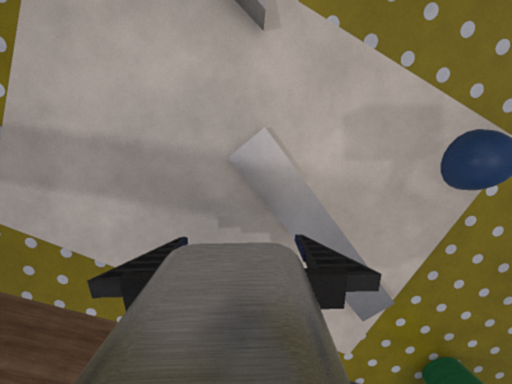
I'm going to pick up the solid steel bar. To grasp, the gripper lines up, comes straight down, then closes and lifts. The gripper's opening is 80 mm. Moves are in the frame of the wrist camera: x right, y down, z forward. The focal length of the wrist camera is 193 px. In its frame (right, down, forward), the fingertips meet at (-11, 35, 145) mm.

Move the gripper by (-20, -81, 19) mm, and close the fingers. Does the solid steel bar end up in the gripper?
No

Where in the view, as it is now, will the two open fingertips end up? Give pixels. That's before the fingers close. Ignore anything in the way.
(172, 139) and (266, 138)

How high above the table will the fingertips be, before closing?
8 mm

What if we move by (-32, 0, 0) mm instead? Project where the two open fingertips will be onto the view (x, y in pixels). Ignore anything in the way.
(144, 239) and (251, 237)

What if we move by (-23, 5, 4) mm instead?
(159, 245) and (263, 243)

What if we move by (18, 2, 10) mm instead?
(214, 239) and (314, 237)
